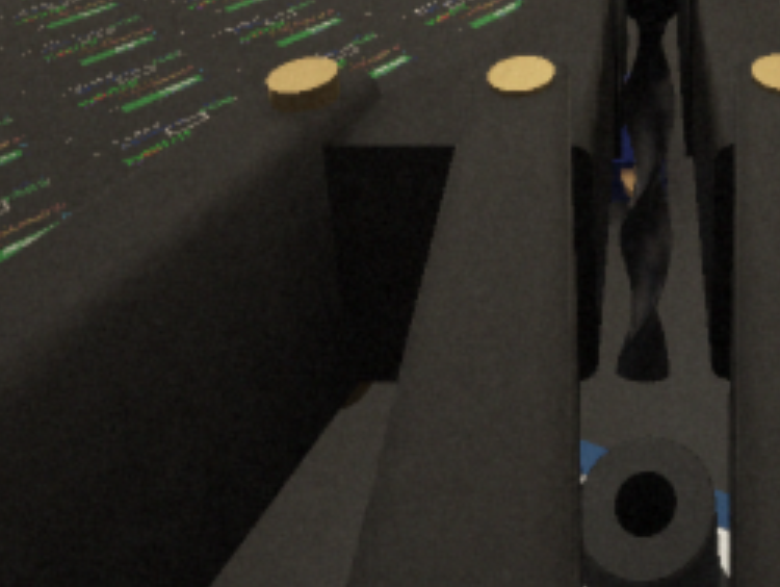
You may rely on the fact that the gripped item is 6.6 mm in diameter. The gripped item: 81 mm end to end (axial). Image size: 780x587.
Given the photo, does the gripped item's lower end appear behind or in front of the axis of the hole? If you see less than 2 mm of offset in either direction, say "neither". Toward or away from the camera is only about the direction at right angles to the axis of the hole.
neither
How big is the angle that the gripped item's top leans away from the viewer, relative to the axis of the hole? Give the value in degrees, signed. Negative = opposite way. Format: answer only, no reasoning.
12
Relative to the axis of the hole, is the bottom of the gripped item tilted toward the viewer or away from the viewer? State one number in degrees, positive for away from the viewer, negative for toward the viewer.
-12
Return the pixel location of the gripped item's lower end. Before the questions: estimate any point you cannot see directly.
(642, 373)
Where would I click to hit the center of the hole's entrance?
(645, 502)
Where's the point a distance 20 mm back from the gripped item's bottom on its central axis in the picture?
(646, 213)
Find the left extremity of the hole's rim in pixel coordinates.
(614, 508)
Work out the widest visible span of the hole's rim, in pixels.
67
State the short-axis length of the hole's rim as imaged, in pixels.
61
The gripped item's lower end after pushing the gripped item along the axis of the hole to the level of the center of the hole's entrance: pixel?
(654, 494)
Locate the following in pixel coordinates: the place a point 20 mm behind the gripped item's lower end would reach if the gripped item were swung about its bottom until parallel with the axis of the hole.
(628, 237)
